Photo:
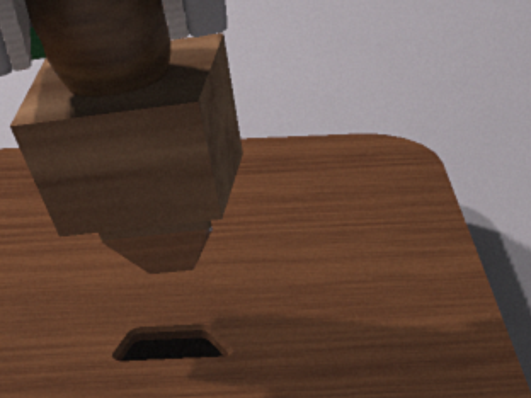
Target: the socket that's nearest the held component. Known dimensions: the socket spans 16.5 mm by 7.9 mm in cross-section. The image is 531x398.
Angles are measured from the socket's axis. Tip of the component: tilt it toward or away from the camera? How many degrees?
Toward, 1.6°

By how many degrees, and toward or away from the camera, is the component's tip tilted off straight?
1.6 degrees, away from the camera.

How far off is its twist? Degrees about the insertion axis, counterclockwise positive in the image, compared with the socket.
-14.5

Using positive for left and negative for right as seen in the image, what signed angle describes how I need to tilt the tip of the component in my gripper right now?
12.6°

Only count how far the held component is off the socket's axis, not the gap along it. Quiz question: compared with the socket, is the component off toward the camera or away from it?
Toward it

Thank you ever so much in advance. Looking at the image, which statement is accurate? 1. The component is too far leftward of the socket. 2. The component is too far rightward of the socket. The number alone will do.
2
